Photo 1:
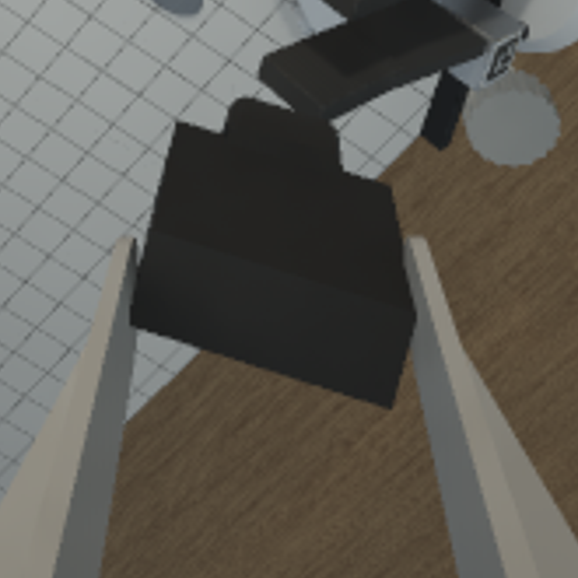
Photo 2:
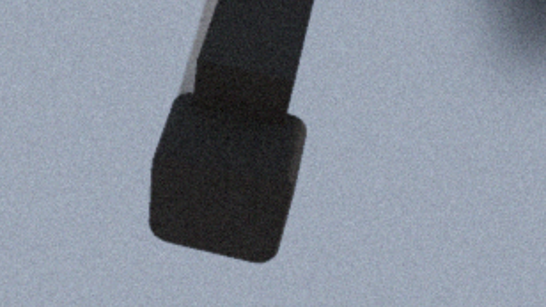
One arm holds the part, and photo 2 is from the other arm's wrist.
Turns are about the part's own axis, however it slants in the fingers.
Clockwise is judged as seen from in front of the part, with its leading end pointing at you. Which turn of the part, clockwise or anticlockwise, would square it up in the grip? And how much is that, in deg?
17° clockwise
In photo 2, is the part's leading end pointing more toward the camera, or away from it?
Toward
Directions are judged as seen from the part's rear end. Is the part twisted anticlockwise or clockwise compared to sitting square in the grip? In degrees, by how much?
17° clockwise
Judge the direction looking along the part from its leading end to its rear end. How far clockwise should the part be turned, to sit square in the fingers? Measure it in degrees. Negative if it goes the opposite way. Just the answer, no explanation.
17
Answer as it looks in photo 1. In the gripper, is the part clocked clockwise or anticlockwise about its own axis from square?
Clockwise
